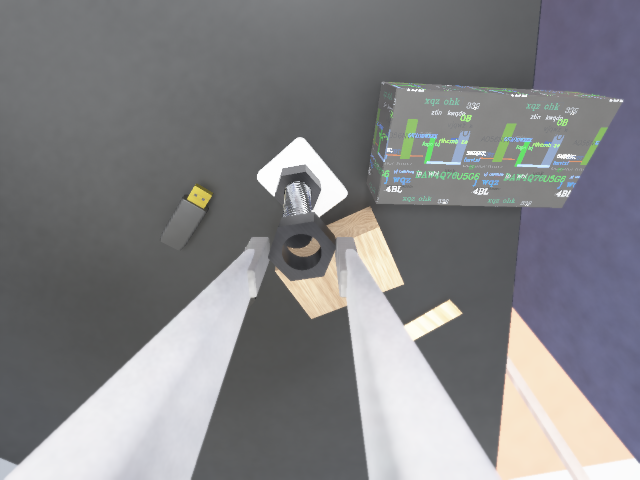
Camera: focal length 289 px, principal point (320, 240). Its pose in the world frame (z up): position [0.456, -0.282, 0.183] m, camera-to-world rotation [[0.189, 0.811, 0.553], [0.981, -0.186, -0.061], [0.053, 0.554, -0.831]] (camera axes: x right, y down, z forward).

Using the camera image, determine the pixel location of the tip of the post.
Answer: (296, 236)
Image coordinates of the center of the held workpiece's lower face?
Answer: (303, 240)
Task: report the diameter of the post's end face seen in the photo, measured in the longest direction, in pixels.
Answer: 30
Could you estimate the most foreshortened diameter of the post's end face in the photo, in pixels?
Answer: 25
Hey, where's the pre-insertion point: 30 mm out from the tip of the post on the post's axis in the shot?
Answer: (295, 278)
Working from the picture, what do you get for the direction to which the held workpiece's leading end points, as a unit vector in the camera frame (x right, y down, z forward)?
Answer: [0.00, -0.38, 0.93]
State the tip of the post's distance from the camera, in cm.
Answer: 13.8 cm
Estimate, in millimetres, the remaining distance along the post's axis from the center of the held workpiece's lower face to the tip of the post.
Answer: 4.1 mm
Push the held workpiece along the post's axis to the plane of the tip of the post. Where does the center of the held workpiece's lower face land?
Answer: (303, 235)
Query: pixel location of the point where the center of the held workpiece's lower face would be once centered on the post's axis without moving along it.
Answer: (296, 241)
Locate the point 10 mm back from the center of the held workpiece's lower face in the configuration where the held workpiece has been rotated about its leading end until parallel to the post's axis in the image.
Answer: (303, 253)
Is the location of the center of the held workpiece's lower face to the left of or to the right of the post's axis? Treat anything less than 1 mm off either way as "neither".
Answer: right
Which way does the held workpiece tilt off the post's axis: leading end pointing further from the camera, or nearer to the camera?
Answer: further
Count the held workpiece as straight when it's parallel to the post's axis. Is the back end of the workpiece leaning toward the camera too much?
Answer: Yes
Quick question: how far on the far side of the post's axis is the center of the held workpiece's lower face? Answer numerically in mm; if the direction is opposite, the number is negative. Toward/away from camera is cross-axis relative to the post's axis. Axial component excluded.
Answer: -0.4
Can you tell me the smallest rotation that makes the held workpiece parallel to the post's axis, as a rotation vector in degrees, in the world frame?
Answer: [-1, 12, 0]
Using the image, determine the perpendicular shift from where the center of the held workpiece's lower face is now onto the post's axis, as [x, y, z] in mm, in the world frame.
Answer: [-0.3, -3.1, 0.0]
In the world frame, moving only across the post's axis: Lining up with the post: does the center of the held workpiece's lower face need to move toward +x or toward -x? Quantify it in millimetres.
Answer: 0.3 mm -x
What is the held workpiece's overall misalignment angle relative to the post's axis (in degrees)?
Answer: 12.0
